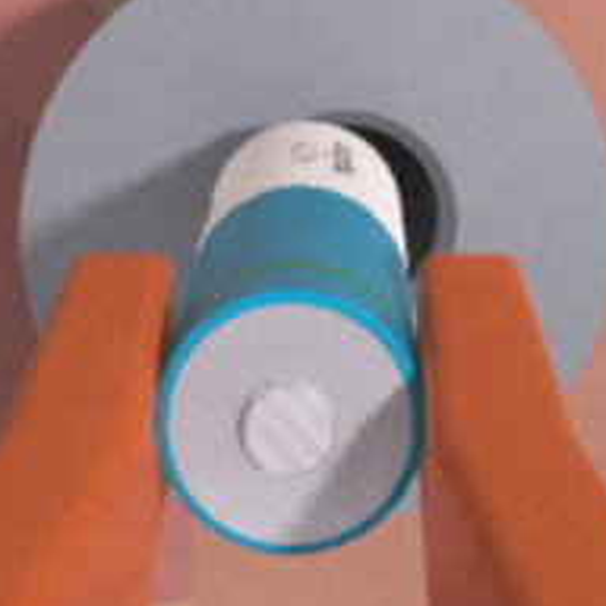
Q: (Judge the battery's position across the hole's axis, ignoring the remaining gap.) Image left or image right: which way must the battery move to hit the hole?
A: Image right
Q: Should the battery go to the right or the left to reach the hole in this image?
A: The right
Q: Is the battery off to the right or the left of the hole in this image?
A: The left
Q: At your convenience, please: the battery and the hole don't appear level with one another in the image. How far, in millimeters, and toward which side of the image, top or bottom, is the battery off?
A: Toward the top, 3.4 mm
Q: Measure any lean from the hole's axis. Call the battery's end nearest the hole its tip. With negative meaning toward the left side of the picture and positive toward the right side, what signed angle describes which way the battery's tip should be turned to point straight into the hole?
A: -2°
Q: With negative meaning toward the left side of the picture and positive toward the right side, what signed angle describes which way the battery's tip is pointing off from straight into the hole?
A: +2°
